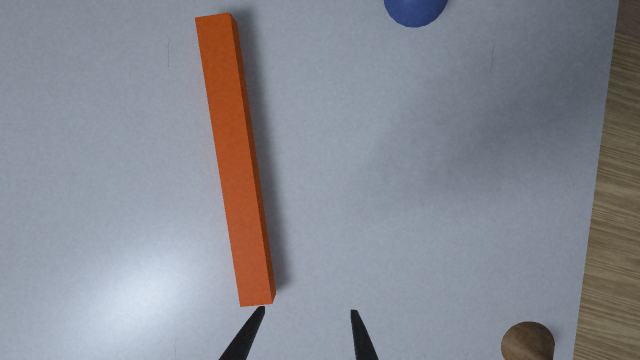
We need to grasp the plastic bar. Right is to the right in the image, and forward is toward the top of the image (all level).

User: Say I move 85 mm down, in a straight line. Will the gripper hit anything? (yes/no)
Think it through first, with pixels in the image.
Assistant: Path of the gripper's tip: (307, 311) to (316, 252)
Height above the table: 71 mm to -14 mm
After 72 mm, a finger hits the table at (346, 257).
Answer: yes
